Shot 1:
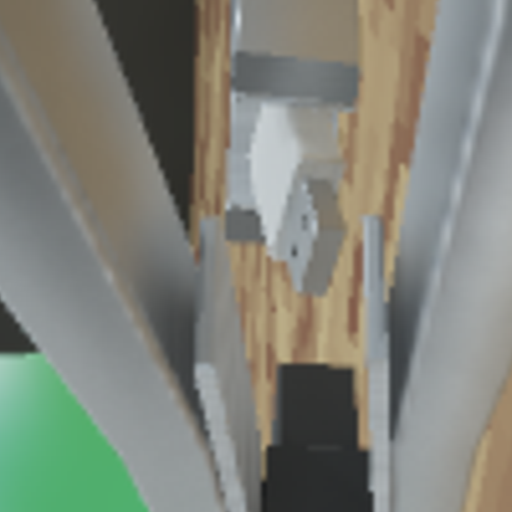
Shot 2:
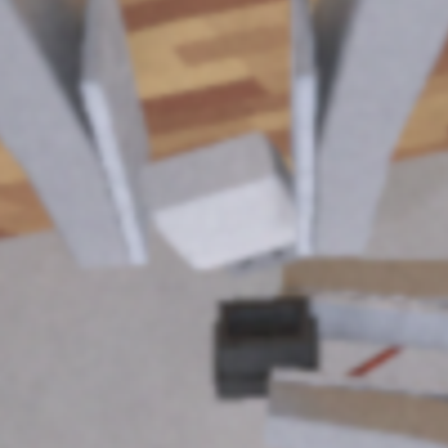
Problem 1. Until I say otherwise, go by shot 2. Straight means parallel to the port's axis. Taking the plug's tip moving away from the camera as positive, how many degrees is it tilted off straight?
8°
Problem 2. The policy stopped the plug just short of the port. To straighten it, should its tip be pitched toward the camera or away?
Its tip should be pitched toward the camera.
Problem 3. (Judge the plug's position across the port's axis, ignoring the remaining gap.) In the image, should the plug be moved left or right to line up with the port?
Left
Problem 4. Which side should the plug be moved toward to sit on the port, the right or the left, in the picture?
left
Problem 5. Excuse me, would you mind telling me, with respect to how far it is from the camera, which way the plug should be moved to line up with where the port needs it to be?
Nearer the camera
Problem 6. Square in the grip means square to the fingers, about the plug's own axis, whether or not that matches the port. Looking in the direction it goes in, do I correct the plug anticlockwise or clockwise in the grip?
clockwise
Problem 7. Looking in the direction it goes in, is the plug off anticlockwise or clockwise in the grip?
anticlockwise
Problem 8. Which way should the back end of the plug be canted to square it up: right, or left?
It should be canted right.
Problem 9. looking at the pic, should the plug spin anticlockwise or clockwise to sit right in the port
clockwise
